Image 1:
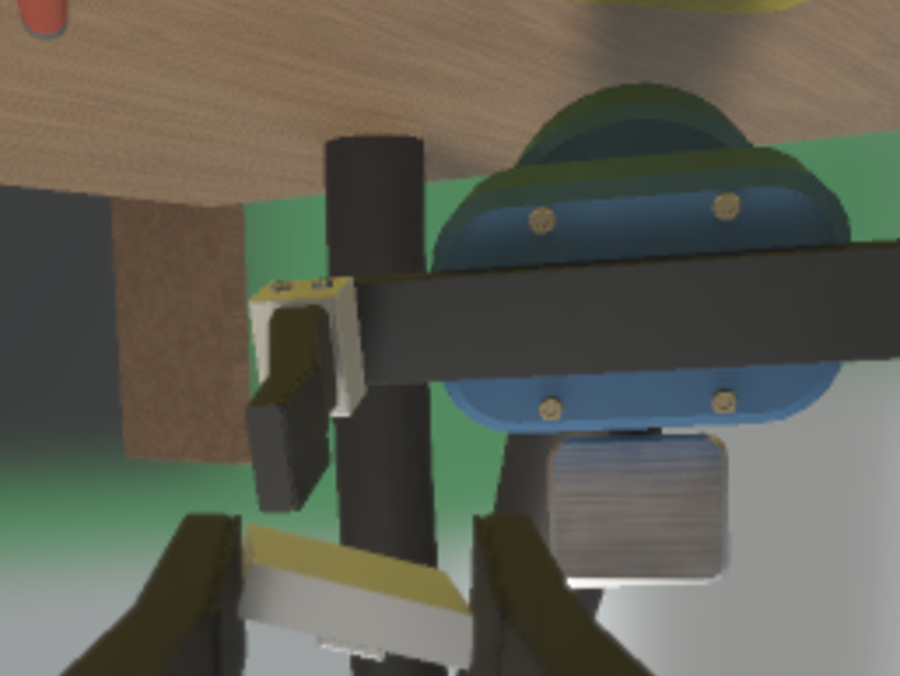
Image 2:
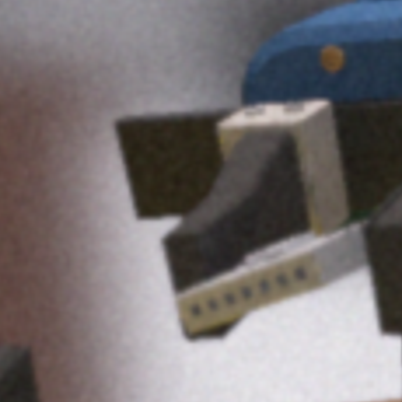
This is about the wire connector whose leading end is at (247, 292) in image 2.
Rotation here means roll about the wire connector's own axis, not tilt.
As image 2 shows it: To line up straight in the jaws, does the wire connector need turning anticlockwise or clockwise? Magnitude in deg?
17° clockwise
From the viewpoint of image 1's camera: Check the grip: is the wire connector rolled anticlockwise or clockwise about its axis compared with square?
Clockwise
